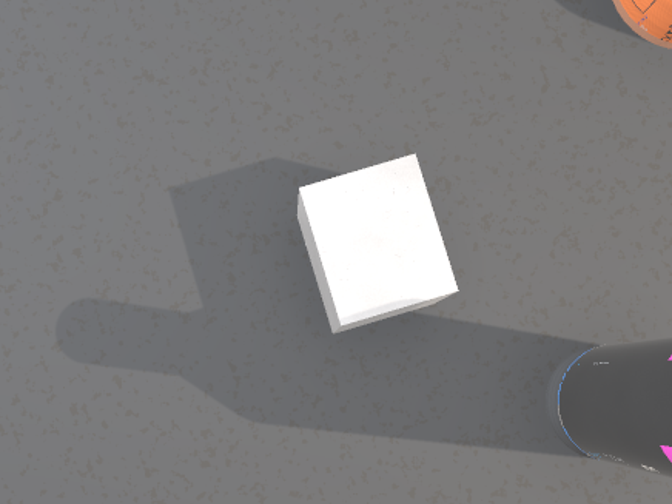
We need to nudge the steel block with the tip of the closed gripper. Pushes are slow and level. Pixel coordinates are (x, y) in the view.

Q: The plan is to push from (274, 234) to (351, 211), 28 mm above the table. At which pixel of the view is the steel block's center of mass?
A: (371, 250)

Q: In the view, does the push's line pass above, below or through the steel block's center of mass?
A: Above it

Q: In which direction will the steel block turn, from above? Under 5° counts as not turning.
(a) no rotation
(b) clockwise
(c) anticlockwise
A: b
